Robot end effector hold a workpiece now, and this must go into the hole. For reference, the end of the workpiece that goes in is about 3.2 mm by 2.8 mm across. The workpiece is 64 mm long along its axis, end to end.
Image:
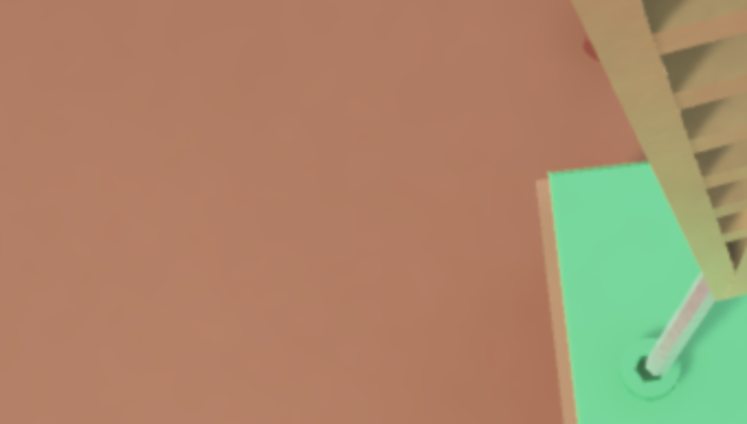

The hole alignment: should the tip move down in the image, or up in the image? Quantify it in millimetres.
0 mm
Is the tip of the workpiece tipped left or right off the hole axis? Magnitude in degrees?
12 degrees left
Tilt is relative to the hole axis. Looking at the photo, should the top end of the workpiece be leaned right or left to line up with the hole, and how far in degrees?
Left, 12°
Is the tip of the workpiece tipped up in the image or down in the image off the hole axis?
Down
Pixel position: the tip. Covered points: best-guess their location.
[656, 365]
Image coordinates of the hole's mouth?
[650, 367]
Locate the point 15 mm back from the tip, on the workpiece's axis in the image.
[685, 320]
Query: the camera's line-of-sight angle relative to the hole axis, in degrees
10
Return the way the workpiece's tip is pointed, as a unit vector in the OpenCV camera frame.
[-0.21, 0.36, 0.91]
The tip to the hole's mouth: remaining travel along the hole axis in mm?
Can't tell exactly from nearly end-on: probably 0 to 13 mm. A side view would settle it.
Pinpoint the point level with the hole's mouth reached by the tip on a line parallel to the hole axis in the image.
[656, 368]
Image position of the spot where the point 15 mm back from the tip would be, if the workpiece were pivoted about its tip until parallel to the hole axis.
[660, 342]
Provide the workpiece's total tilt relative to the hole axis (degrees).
16
